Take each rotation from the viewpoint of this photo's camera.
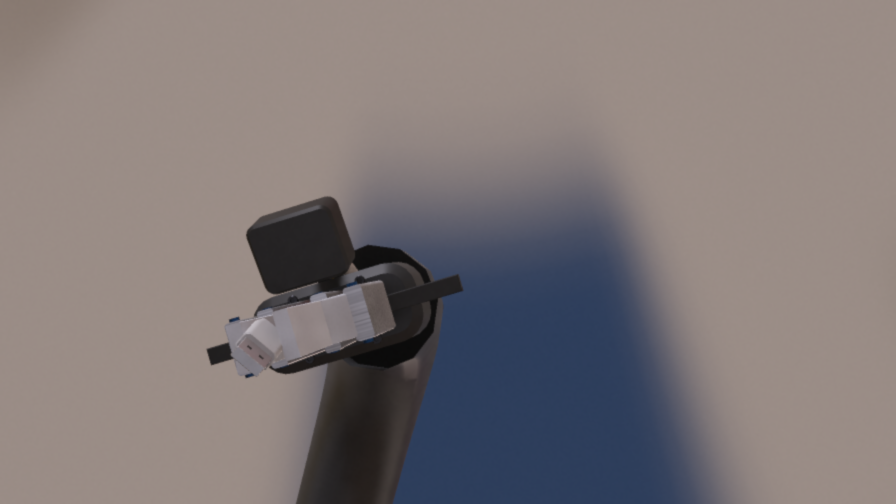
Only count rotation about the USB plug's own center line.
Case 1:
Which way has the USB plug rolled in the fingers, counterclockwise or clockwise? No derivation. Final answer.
Counterclockwise
